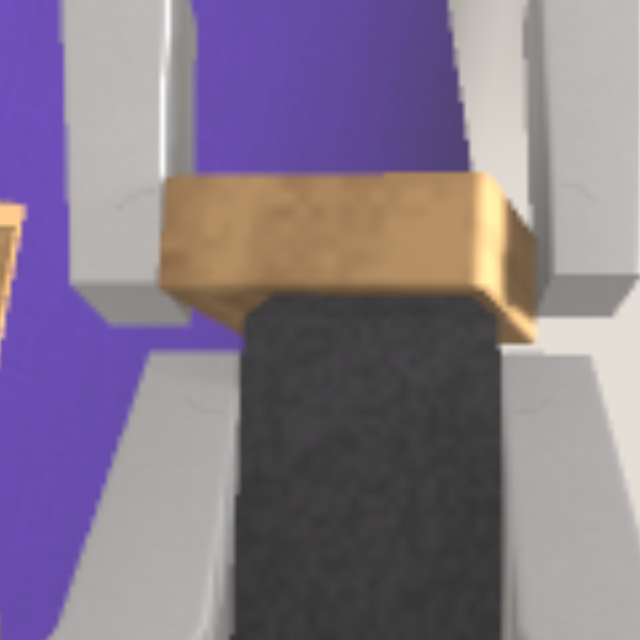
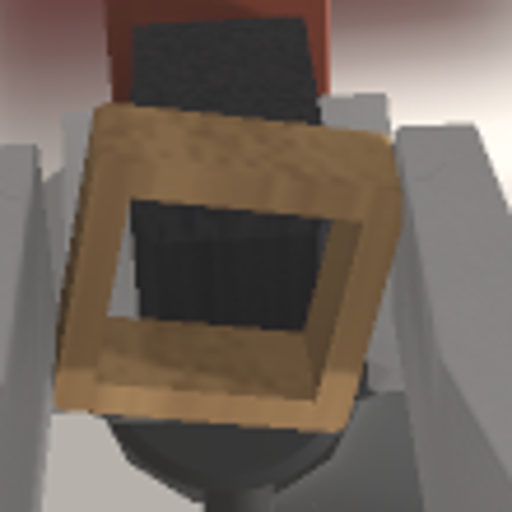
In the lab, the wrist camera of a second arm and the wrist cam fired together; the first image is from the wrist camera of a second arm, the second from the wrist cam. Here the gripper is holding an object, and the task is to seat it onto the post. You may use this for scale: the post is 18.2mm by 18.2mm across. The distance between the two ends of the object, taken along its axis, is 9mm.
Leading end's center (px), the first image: (356, 317)
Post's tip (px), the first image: (373, 311)
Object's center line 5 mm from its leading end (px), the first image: (360, 255)
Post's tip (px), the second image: (238, 302)
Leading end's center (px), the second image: (218, 238)
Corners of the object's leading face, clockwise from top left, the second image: (95, 99), (393, 132), (330, 363), (52, 339)
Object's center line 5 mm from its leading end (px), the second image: (223, 275)
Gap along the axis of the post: 0.07 cm
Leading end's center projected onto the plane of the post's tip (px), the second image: (218, 232)
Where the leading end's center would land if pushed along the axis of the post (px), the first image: (356, 327)
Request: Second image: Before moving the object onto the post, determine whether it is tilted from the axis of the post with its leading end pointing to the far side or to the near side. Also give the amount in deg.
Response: 0 deg
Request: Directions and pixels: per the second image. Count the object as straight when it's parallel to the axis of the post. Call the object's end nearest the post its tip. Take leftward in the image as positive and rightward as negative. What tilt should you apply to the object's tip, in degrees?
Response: -2°
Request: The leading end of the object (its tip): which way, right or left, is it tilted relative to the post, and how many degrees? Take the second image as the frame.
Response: Left, 2°
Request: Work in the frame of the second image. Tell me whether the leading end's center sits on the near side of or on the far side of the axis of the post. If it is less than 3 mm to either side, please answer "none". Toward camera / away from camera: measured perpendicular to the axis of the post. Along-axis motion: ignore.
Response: Near side
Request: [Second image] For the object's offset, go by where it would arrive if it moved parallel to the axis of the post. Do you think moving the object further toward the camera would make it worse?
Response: Yes
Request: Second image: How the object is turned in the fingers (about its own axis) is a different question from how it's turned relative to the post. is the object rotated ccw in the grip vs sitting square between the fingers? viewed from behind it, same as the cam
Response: no
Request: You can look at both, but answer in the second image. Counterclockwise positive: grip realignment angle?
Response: +13°
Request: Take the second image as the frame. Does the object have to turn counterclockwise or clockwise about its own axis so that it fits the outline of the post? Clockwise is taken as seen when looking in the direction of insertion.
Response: Counterclockwise
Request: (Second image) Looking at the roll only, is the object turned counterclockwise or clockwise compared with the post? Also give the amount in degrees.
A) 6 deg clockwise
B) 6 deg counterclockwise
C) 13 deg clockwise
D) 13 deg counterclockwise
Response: C
